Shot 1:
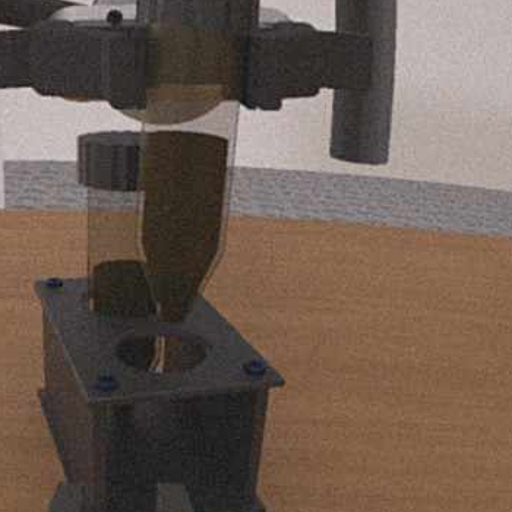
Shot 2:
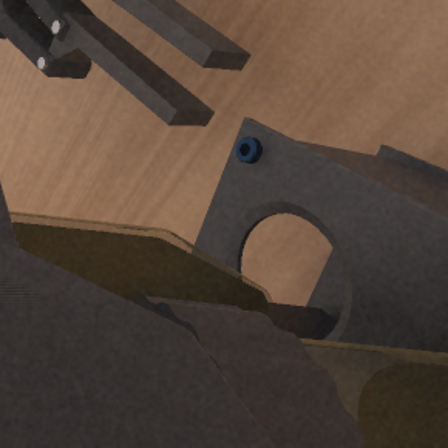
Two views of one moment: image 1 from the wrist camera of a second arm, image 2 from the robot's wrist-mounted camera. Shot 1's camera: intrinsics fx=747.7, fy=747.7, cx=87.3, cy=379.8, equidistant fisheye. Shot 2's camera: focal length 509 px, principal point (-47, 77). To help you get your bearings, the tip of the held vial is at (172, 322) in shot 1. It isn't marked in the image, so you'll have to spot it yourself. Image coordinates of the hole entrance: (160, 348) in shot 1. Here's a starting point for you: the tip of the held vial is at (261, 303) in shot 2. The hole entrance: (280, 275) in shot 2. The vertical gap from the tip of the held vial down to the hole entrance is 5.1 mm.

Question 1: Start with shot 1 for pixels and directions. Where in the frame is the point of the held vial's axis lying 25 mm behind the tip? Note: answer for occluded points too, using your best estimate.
(181, 225)

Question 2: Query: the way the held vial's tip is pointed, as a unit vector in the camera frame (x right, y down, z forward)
[-0.04, 0.88, 0.47]

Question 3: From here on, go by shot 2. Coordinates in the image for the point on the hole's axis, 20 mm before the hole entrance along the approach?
(184, 263)

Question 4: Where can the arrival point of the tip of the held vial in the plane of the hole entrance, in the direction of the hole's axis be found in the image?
(285, 305)

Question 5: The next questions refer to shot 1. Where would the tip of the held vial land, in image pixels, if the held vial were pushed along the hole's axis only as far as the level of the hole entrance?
(171, 341)

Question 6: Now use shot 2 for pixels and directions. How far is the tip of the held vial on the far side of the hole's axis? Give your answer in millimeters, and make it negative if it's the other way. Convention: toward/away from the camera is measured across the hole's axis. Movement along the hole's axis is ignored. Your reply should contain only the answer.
-1

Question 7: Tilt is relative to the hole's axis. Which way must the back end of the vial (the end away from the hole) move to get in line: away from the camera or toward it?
Toward it

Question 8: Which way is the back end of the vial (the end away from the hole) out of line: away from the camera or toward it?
Away from the camera

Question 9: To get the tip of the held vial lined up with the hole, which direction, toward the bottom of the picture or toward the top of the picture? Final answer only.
up

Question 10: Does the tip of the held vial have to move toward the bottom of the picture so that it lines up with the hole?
no

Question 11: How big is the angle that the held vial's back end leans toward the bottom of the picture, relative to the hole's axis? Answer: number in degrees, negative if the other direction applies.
1

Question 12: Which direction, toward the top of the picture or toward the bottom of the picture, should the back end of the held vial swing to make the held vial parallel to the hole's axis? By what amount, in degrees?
up, 1°

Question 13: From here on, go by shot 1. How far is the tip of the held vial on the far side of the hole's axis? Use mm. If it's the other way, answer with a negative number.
4

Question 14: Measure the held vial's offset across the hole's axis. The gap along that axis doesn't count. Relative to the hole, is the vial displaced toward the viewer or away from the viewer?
Away from the viewer

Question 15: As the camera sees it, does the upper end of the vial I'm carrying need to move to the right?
No

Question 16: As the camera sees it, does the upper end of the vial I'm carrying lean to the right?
Yes
